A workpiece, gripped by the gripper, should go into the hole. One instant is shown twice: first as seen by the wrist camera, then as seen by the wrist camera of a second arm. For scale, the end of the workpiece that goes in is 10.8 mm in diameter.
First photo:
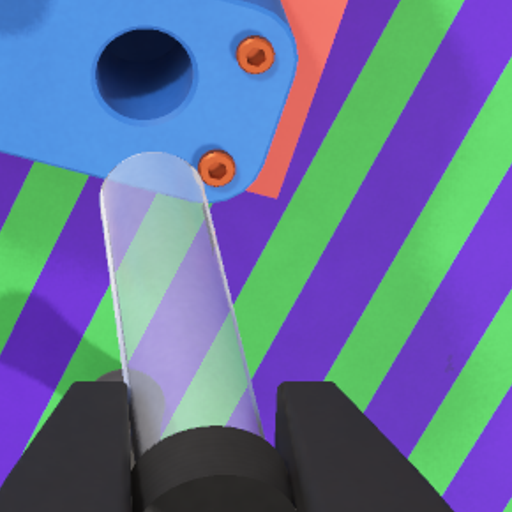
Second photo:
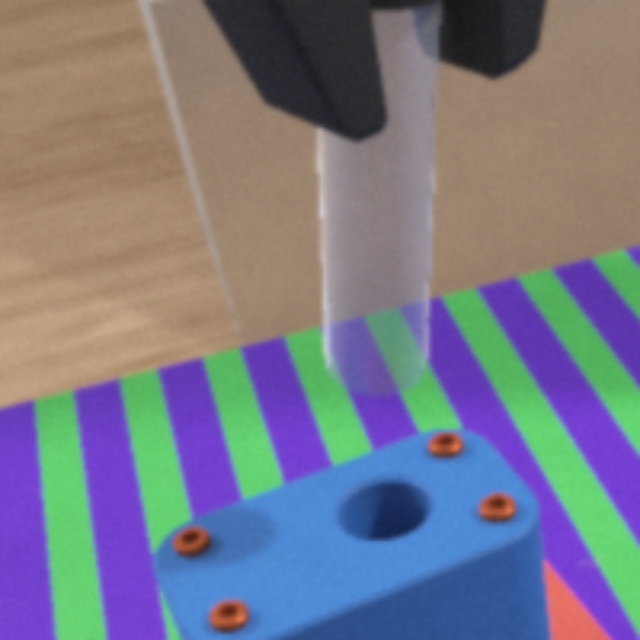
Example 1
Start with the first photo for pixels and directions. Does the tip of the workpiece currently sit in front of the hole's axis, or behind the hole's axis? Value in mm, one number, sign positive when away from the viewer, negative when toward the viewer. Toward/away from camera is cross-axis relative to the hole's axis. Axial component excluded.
4.2

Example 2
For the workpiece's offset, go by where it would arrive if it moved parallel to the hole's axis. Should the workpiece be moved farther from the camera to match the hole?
No

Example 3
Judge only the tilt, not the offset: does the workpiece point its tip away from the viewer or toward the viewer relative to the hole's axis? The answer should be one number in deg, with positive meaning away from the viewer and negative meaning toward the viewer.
-10

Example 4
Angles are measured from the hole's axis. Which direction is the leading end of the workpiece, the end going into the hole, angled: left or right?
left

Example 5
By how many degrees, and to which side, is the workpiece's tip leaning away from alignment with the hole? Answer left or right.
3 degrees, left
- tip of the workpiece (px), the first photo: (151, 191)
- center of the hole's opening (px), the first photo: (144, 76)
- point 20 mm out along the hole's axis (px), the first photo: (150, 144)
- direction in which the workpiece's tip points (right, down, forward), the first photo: [-0.07, -0.48, 0.87]
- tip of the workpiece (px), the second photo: (376, 366)
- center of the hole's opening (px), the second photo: (384, 507)
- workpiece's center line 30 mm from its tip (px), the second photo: (376, 106)
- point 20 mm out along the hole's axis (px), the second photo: (356, 371)
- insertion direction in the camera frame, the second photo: [0.09, 0.73, 0.68]
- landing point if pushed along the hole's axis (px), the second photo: (406, 521)
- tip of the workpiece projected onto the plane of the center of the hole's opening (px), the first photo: (144, 110)

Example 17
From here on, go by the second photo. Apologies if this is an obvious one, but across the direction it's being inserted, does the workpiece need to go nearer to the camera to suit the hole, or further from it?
further

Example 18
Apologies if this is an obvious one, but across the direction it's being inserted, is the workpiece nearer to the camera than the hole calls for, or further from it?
nearer
